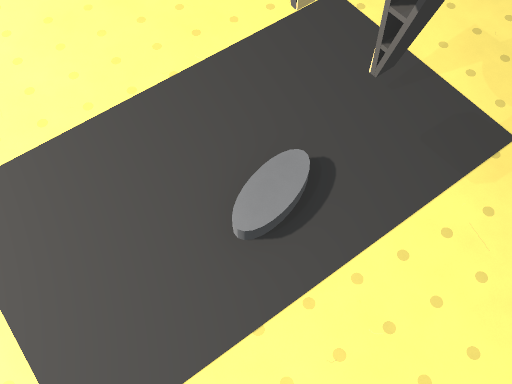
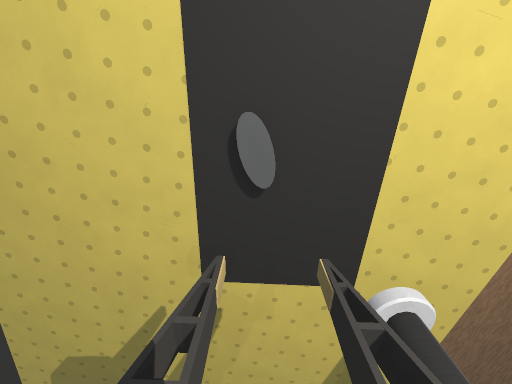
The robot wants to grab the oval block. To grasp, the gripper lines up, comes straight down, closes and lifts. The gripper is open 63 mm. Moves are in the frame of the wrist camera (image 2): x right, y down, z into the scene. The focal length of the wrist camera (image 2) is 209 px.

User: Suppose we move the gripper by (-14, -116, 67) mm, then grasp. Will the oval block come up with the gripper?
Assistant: Yes.

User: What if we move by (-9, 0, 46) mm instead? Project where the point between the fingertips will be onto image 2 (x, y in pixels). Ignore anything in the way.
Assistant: (257, 247)

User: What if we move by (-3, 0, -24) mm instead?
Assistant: (268, 280)
